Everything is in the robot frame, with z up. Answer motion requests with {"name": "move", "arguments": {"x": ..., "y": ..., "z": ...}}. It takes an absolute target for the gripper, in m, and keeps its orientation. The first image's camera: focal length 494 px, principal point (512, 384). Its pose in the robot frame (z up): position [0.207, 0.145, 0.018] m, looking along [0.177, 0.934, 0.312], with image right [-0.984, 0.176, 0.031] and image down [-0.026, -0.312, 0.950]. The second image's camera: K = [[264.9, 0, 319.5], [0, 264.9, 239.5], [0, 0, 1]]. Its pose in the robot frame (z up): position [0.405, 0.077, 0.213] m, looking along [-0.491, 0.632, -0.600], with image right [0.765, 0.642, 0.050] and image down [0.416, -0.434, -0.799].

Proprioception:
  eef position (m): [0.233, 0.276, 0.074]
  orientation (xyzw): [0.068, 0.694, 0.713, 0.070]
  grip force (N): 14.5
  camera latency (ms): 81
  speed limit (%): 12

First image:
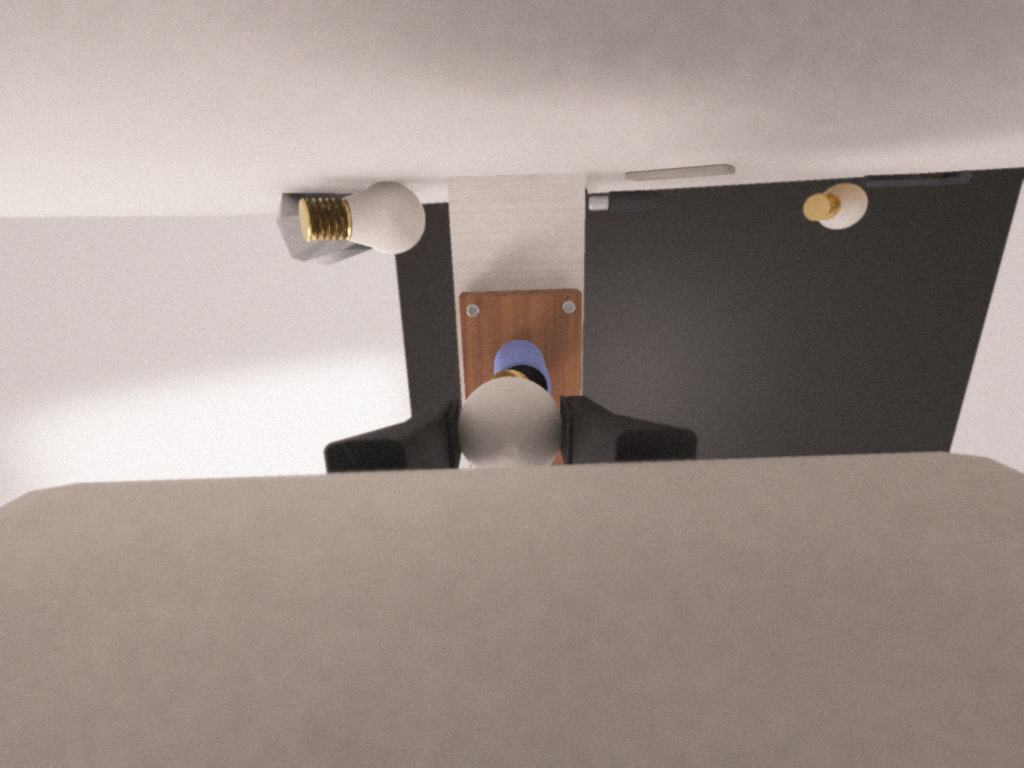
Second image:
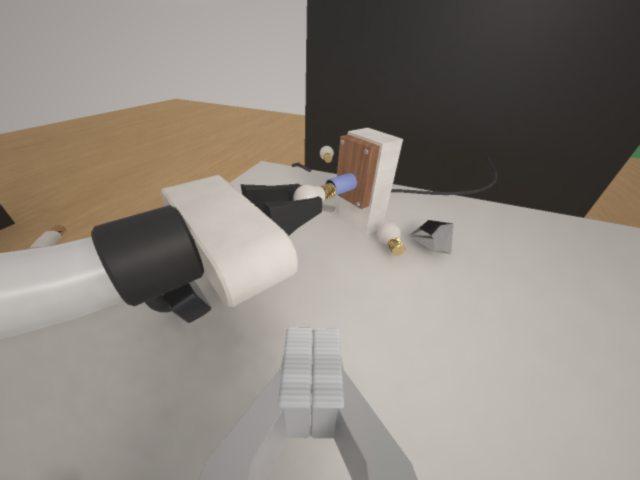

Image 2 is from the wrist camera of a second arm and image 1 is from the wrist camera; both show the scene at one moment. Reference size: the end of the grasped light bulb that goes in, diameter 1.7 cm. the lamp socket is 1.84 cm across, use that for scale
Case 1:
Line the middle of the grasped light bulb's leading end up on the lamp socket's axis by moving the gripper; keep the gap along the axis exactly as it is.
{"name": "move", "arguments": {"x": 0.228, "y": 0.277, "z": 0.074}}
